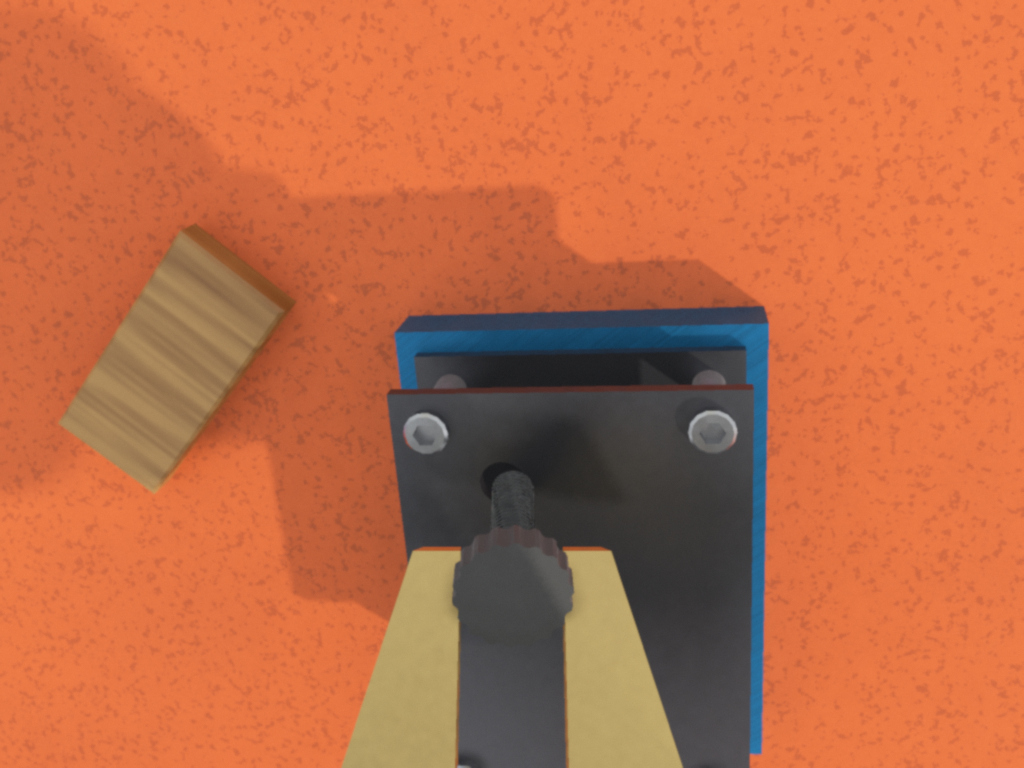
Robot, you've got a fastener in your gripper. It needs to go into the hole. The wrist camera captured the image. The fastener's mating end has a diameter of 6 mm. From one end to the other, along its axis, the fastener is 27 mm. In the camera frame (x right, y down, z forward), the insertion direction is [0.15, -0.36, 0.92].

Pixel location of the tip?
[512, 488]
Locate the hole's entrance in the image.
[503, 483]
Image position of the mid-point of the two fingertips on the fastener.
[512, 551]
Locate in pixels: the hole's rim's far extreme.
[496, 502]
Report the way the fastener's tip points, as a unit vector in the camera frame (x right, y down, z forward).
[0.00, -0.37, 0.93]
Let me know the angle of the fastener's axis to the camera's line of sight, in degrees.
27.6
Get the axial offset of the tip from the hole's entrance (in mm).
1.5
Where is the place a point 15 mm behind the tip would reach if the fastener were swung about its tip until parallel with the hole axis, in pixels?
[495, 541]
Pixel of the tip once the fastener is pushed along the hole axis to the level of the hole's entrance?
[514, 484]
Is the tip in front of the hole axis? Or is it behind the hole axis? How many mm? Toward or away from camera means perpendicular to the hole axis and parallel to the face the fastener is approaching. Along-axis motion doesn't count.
0.5 mm in front
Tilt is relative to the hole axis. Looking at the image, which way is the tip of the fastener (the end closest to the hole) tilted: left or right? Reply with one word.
left
